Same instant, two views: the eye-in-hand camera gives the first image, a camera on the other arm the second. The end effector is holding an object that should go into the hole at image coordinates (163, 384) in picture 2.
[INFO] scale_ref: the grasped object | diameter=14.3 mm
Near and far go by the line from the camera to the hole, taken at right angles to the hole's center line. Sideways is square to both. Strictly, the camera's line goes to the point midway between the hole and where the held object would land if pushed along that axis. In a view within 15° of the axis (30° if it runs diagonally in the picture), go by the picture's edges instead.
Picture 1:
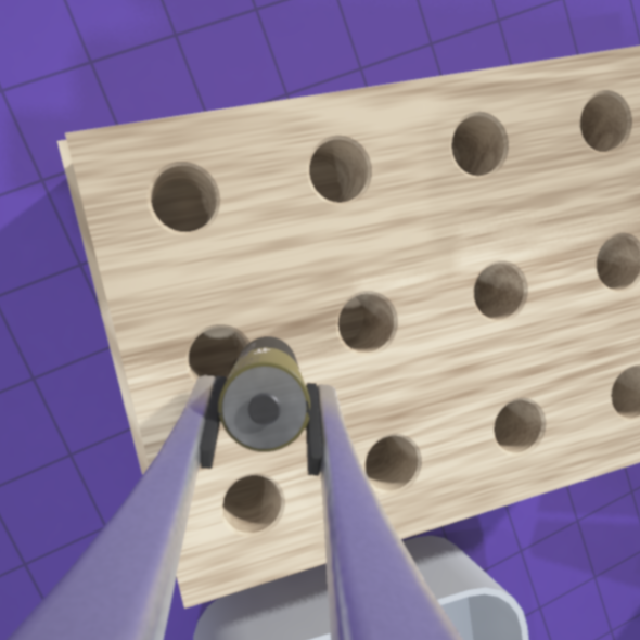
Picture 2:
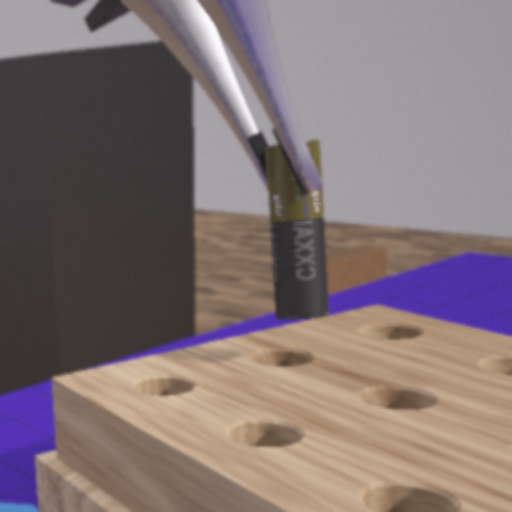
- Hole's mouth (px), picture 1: (252, 505)
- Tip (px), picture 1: (267, 365)
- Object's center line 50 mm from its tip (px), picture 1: (264, 408)
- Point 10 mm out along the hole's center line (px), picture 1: (259, 520)
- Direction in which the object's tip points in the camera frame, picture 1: [-0.02, -0.08, 1.00]
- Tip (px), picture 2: (302, 317)
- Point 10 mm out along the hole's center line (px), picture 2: (162, 352)
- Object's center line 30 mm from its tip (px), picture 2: (296, 213)
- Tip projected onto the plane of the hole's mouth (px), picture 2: (300, 366)
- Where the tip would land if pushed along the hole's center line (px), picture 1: (257, 356)
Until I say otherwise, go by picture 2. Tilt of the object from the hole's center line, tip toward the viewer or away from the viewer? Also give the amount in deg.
Toward, 11°
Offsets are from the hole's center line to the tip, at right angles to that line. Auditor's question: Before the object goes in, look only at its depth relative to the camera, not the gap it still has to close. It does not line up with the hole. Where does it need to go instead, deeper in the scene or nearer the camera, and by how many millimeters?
Nearer the camera, 17.7 mm
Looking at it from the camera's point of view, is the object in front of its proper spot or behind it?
behind
